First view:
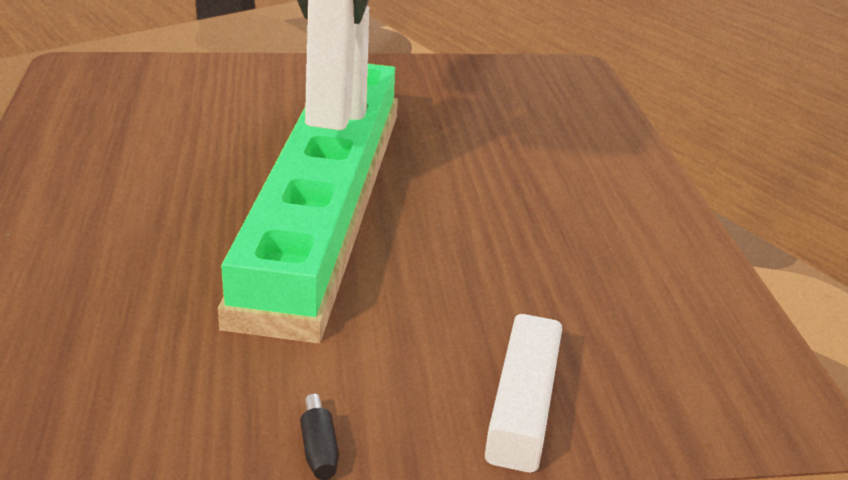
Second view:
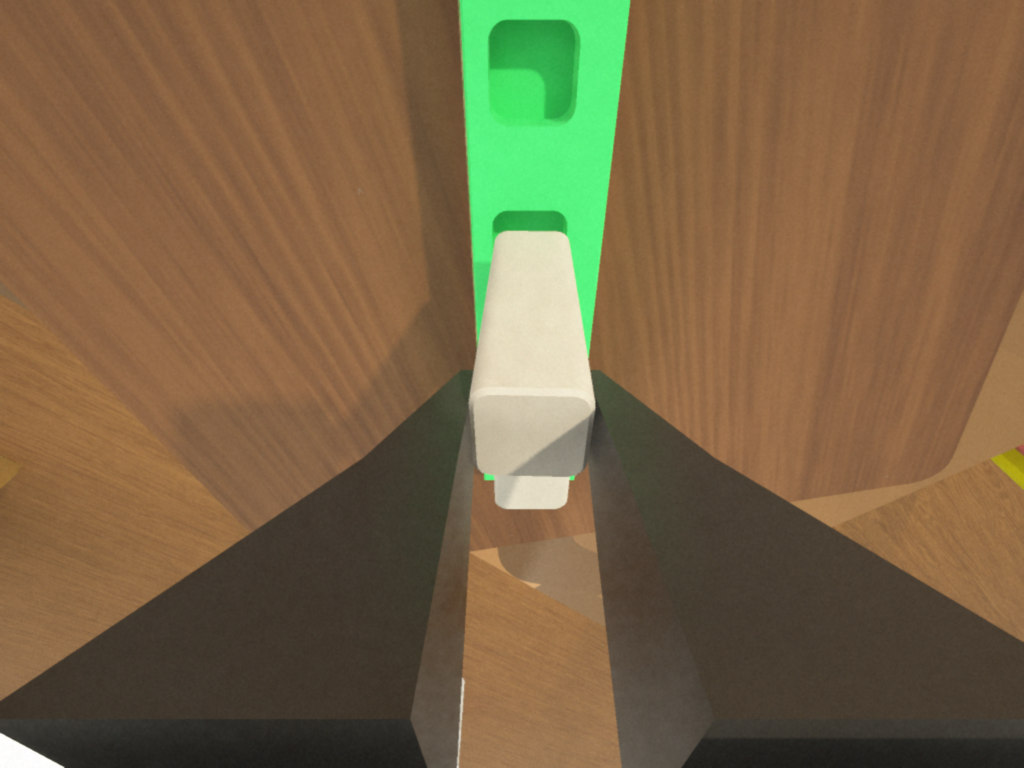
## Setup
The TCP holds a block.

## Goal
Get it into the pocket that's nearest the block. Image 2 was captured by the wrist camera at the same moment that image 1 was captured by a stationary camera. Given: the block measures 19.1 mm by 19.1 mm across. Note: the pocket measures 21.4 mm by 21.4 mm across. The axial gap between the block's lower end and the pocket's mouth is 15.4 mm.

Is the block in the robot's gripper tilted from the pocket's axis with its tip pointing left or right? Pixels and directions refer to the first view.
Left
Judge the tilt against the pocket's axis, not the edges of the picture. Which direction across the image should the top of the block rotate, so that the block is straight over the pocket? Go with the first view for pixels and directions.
Left
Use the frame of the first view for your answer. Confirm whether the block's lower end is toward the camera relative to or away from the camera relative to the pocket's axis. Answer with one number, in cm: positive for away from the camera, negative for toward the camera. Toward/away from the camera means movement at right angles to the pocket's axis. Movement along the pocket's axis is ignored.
-0.1
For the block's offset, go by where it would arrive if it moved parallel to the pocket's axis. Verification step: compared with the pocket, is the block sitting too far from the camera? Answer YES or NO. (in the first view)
NO
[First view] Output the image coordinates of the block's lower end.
(328, 119)
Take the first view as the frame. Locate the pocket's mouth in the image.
(328, 147)
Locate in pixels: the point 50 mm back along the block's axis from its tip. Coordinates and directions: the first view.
(332, 18)
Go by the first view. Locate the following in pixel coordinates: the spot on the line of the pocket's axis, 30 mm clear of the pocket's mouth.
(329, 90)
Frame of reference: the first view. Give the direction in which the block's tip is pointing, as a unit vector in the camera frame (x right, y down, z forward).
[-0.09, 0.82, 0.56]
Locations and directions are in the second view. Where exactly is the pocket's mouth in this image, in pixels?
(529, 247)
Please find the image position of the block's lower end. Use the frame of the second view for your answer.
(531, 265)
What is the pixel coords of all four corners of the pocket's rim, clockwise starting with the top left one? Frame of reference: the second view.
(491, 210), (568, 210), (563, 281), (493, 281)
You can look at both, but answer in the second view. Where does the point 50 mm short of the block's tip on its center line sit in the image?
(530, 380)
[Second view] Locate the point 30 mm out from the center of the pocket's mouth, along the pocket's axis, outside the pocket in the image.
(532, 295)
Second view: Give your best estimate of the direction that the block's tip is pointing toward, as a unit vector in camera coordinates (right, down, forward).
[0.03, -0.61, 0.79]
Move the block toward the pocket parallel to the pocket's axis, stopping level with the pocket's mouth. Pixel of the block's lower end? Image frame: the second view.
(529, 243)
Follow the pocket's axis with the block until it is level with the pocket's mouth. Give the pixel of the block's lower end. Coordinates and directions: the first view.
(328, 148)
